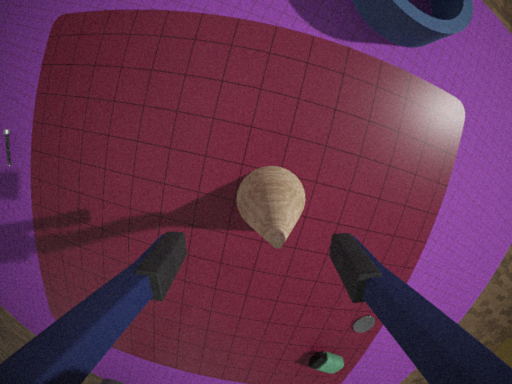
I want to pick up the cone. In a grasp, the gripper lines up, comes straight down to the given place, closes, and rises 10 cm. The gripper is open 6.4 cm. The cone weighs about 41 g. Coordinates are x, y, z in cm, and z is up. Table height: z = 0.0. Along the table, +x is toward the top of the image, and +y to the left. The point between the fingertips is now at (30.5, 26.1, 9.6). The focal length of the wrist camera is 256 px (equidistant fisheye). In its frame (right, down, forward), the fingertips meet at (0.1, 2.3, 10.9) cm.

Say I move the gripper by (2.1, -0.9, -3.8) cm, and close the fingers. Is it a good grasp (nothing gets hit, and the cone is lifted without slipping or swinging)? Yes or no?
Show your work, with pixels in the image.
Open fingertips: (218, 180) and (332, 181)
Their height above the table: 5.9 cm
Way in: clear.
Between the pads: nothing. They close 1.5 cm to the side of it.
Answer: No

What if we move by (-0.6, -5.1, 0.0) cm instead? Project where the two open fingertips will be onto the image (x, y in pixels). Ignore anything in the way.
(299, 257) and (419, 250)

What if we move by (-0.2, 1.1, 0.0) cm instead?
(164, 246) and (306, 250)

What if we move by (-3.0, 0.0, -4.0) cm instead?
(207, 258) and (309, 259)

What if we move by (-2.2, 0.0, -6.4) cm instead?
(213, 232) and (304, 233)
